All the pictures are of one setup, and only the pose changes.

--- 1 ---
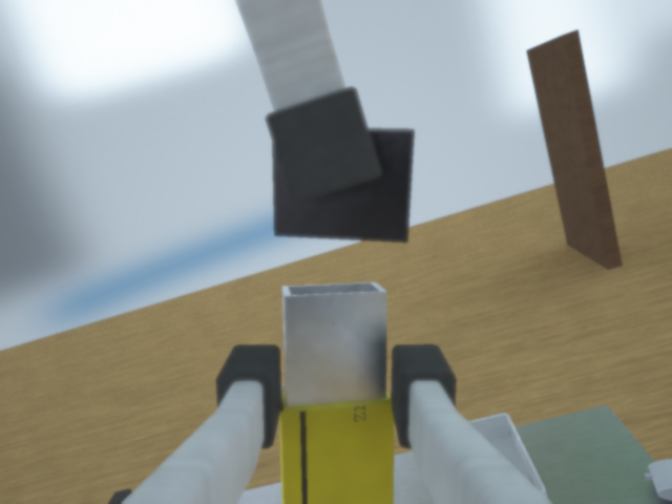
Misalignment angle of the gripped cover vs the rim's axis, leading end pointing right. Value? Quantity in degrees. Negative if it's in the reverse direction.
-1
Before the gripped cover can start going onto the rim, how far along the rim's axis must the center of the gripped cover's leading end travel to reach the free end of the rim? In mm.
13.1 mm

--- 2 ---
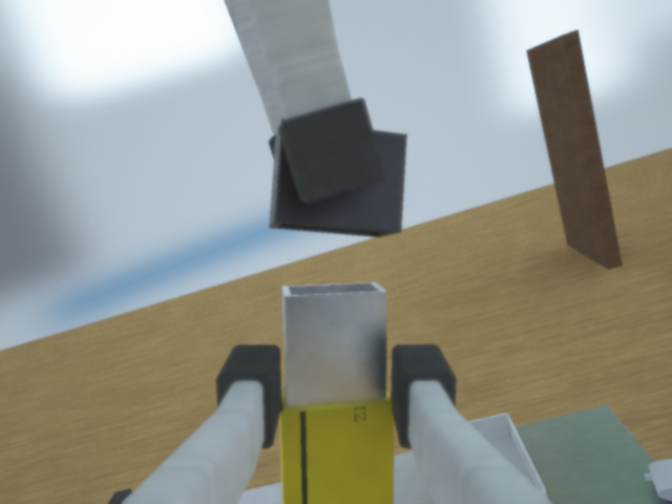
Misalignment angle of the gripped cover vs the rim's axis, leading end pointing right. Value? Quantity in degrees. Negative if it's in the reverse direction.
-4
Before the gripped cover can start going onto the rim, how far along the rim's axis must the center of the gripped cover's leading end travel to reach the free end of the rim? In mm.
12.9 mm

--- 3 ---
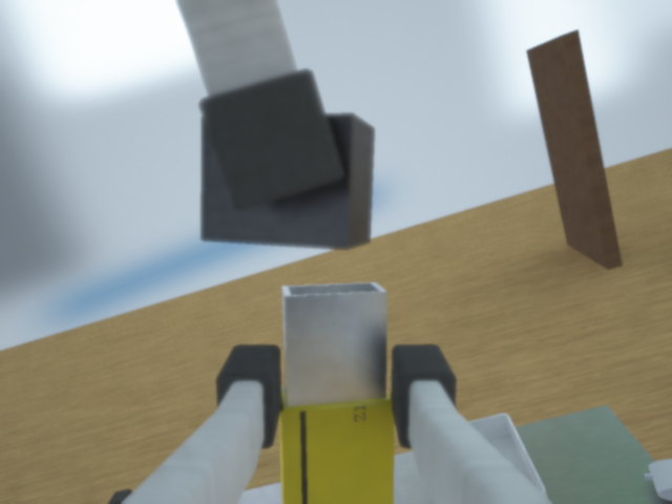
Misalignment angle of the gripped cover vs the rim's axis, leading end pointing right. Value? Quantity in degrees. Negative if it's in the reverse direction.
-3
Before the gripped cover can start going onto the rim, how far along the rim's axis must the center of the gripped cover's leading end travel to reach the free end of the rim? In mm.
12.6 mm

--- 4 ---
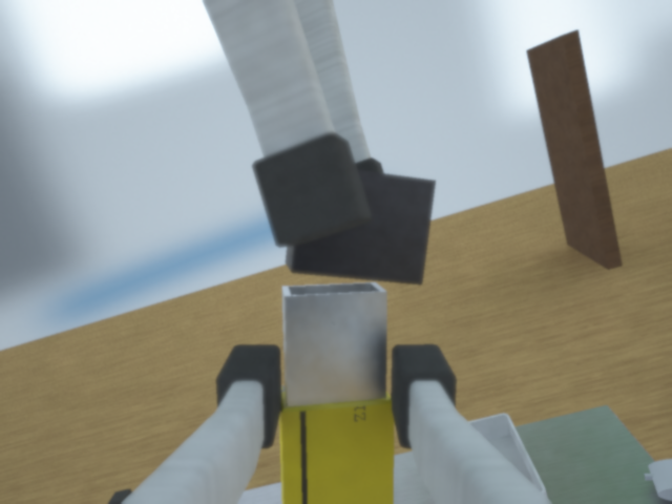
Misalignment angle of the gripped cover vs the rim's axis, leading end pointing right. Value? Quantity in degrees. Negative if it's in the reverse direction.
-7
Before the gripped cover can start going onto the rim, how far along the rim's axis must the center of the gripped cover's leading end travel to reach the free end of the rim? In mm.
4.2 mm

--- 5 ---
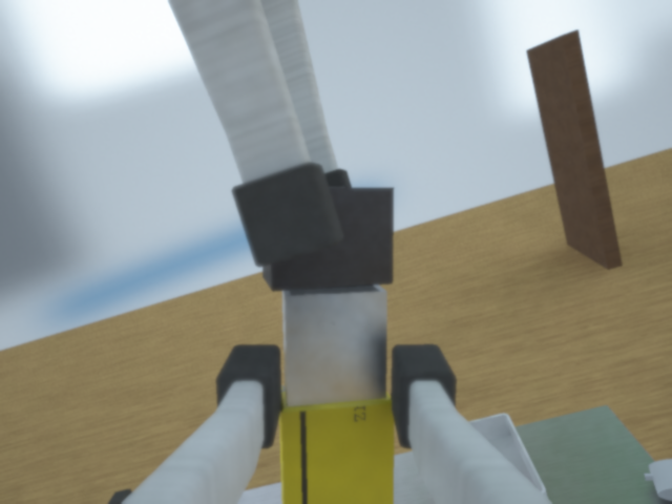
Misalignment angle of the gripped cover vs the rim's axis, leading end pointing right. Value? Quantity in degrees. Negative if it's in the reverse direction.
0
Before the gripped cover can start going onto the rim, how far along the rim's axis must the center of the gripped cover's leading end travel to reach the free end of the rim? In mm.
1.3 mm

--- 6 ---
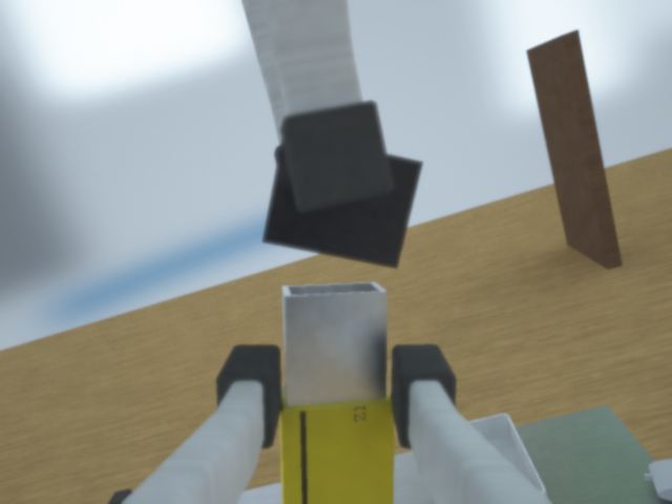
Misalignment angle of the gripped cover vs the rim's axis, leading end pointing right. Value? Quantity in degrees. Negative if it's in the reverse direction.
-13
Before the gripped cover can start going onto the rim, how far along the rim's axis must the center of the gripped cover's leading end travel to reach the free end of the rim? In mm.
9.7 mm

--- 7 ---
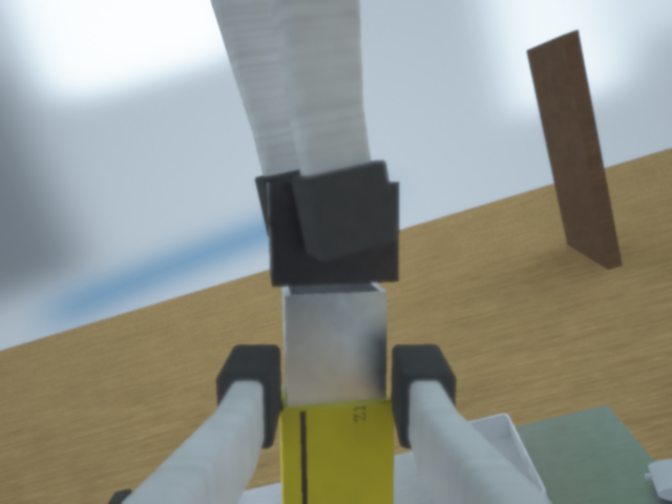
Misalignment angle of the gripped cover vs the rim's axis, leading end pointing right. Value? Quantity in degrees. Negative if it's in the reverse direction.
0
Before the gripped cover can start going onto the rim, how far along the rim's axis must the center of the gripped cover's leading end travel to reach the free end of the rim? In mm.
2.4 mm

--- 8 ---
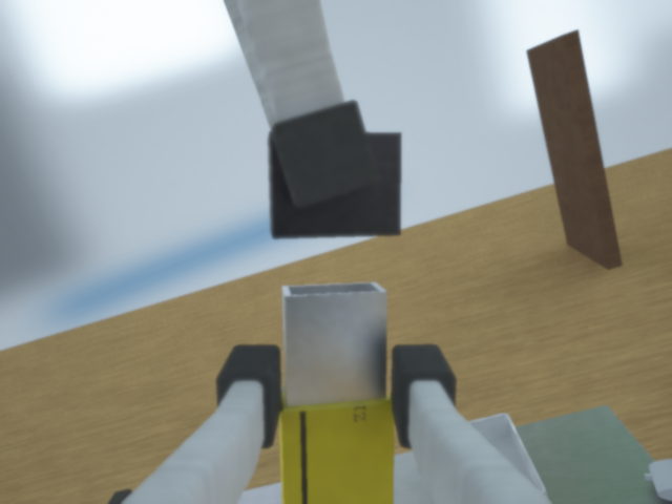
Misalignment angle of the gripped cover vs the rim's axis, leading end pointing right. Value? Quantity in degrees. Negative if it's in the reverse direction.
0
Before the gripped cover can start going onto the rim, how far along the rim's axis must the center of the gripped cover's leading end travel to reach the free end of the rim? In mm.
12.2 mm
